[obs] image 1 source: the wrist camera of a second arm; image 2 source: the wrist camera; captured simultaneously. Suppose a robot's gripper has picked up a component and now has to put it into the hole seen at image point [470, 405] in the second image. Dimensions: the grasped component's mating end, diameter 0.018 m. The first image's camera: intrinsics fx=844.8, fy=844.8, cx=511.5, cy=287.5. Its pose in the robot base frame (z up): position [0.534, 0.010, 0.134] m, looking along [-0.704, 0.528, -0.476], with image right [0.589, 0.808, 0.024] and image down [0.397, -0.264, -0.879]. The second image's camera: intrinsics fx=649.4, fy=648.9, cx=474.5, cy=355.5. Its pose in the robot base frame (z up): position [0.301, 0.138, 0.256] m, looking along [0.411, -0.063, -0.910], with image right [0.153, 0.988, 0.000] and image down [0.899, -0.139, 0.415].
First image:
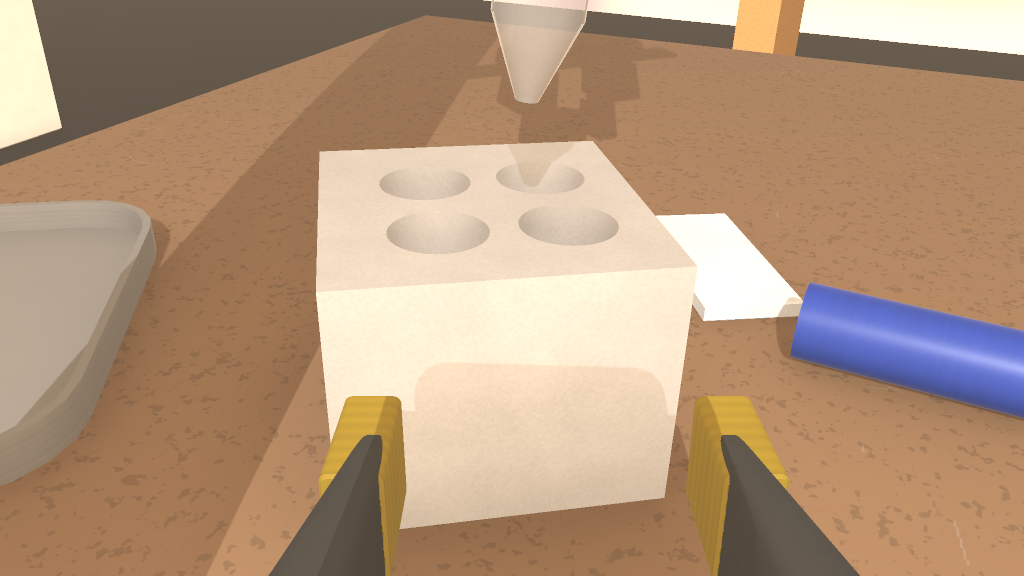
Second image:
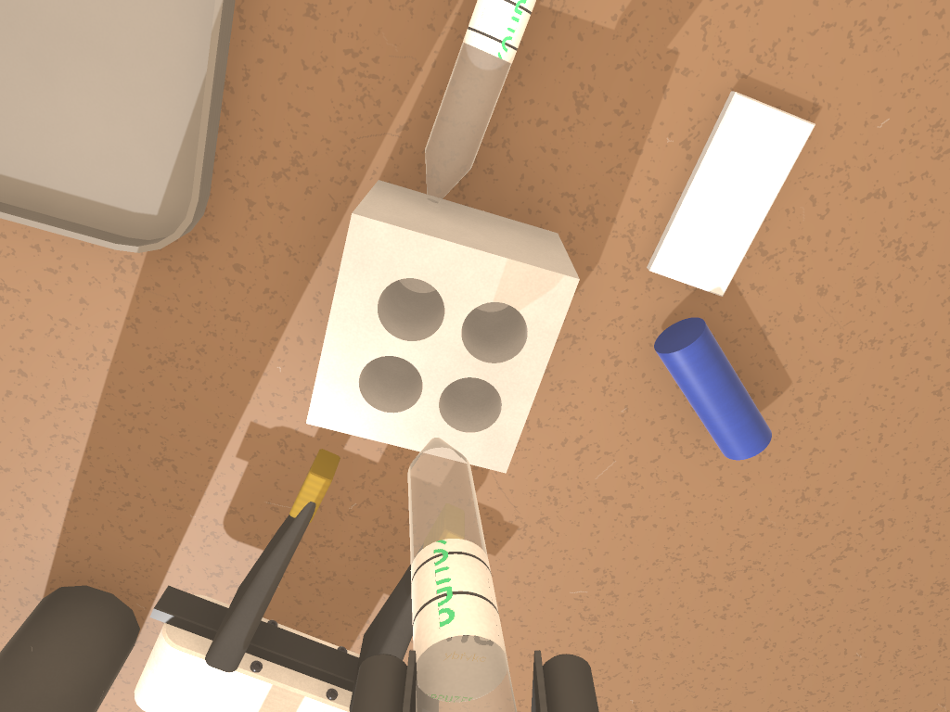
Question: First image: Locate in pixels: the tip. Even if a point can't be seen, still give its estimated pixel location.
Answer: (526, 100)

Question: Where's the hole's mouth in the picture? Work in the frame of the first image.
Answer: (568, 224)

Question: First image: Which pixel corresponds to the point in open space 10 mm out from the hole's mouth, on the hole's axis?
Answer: (571, 180)

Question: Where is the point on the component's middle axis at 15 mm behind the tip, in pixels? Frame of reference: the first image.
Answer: (537, 21)

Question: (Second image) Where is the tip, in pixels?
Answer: (436, 443)

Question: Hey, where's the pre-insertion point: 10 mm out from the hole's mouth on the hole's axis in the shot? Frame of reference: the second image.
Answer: (470, 420)

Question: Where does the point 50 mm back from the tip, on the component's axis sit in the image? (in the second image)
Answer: (449, 558)

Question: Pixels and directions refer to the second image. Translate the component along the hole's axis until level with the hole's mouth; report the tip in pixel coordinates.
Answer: (440, 400)

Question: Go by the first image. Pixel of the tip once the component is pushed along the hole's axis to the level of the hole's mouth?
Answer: (522, 228)

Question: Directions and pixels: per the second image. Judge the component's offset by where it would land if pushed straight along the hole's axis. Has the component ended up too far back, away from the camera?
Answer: No

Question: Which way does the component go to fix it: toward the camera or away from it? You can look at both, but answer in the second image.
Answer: Away from the camera, 1.4 mm.

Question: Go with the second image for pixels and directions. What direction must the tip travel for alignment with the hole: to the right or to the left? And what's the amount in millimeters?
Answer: right, 10.2 mm

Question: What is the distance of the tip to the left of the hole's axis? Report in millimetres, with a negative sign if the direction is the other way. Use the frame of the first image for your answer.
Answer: 9.8

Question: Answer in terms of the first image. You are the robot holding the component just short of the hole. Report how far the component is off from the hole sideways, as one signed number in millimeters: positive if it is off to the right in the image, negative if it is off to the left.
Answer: -9.8 mm

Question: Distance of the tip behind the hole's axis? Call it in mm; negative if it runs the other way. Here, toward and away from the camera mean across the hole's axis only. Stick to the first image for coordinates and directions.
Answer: -3.4
